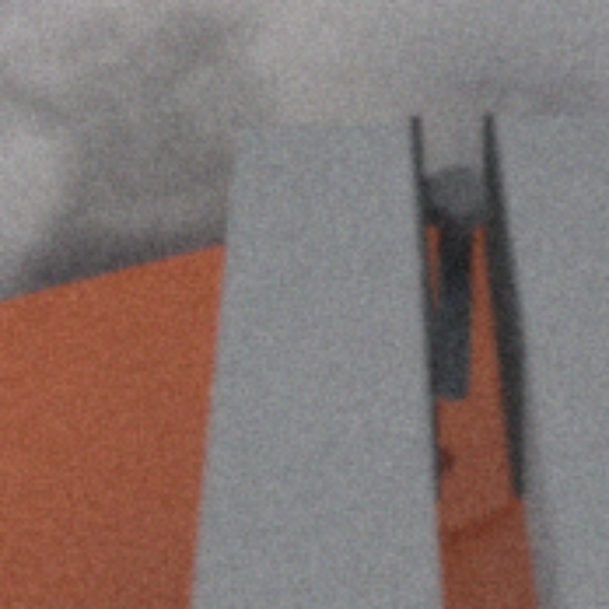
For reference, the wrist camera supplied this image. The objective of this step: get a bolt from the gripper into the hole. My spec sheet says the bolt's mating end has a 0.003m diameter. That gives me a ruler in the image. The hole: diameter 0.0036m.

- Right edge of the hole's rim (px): [456, 461]
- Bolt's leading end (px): [453, 388]
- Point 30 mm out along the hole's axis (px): [443, 203]
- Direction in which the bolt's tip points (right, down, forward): [0.03, 0.62, 0.78]
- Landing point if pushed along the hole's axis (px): [450, 464]
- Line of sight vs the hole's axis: 41°
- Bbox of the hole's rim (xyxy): [415, 444, 456, 475]
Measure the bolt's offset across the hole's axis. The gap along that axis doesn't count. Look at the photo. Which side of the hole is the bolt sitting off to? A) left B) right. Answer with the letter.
B
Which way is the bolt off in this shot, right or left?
It's off to the right.
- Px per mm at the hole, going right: 11.5
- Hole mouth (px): [436, 460]
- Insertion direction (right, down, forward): [0.00, 0.76, 0.65]
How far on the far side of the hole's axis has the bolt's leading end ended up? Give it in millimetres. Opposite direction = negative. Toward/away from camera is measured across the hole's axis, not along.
-0.4
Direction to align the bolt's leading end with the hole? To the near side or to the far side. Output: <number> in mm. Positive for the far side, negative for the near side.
0.4
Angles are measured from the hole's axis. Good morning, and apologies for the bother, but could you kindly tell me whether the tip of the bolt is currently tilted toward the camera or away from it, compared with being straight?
Away
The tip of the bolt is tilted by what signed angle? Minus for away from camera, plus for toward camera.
-11°
